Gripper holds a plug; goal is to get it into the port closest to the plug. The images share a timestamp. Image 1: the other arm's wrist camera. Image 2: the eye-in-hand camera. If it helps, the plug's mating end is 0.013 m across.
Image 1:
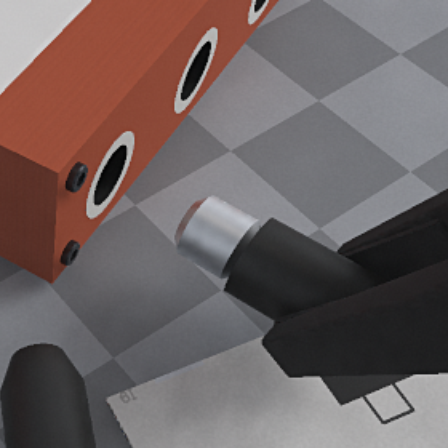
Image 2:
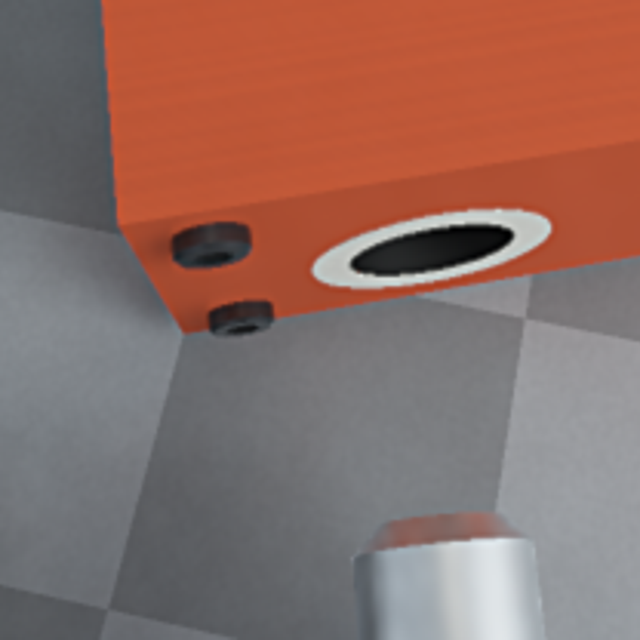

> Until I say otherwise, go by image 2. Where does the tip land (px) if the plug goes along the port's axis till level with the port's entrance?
(394, 252)

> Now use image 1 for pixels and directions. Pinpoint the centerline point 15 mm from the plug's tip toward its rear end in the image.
(253, 257)

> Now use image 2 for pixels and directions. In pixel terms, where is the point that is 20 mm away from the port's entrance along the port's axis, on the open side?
(482, 519)

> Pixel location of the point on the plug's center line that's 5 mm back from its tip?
(447, 597)

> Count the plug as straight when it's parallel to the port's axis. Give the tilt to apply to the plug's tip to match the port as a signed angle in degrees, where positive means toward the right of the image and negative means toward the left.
-5.1°

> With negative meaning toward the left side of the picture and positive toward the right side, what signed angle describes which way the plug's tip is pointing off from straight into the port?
+5.1°

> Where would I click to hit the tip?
(440, 520)

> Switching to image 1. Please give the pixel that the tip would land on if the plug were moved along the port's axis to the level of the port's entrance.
(103, 179)

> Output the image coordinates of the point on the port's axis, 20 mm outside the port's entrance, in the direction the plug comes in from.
(194, 216)

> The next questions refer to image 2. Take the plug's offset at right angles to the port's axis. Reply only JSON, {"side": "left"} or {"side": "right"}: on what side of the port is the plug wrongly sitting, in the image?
{"side": "left"}

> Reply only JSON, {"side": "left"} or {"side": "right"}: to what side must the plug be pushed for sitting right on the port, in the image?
{"side": "right"}

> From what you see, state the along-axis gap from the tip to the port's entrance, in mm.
19.7

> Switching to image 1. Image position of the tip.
(187, 220)

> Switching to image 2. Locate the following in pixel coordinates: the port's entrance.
(432, 250)

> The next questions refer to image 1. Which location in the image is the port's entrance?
(110, 175)

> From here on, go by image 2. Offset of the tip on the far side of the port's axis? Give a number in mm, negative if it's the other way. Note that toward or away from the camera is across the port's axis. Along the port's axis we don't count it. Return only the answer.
-1.7
